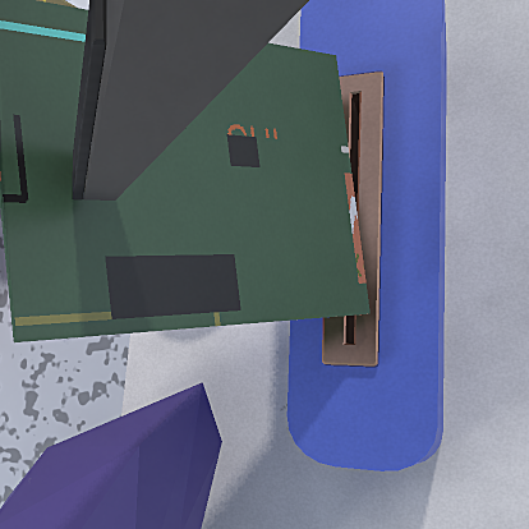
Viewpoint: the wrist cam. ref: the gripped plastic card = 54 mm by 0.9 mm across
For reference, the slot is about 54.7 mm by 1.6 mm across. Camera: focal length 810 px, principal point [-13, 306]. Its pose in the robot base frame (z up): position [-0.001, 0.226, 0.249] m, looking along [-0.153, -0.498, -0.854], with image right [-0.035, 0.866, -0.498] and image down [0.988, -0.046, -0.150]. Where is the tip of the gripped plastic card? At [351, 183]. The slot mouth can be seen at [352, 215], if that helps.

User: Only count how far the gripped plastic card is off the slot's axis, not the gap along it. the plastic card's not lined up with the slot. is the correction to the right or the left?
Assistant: to the left
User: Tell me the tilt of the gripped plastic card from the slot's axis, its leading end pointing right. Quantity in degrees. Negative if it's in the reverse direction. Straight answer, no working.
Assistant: 31
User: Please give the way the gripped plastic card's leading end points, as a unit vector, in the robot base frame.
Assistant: [-0.15, 0.49, -0.86]
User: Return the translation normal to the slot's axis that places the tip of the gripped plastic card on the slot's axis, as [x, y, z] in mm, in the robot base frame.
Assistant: [4.8, -0.8, 0.0]
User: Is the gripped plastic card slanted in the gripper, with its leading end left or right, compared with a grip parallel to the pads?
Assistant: Right
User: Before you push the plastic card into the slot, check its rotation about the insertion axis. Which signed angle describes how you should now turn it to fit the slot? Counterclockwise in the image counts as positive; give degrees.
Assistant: -5°
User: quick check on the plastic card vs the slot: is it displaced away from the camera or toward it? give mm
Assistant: away from the camera, 4 mm
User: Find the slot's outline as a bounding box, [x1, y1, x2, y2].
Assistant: [345, 95, 359, 339]
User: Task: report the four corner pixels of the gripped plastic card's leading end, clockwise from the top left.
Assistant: [333, 63], [337, 61], [369, 306], [365, 307]
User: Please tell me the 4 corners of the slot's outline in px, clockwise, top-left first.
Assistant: [351, 96], [359, 95], [353, 339], [345, 339]
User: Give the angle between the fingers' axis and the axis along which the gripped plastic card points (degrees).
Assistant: 59
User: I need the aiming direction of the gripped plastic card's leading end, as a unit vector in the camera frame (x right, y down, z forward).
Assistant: [0.85, -0.04, 0.52]
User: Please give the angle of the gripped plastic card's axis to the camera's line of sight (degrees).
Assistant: 35
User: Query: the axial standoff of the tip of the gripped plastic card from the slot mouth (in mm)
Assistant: 7
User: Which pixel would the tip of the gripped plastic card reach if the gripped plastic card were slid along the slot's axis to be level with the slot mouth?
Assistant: [355, 193]
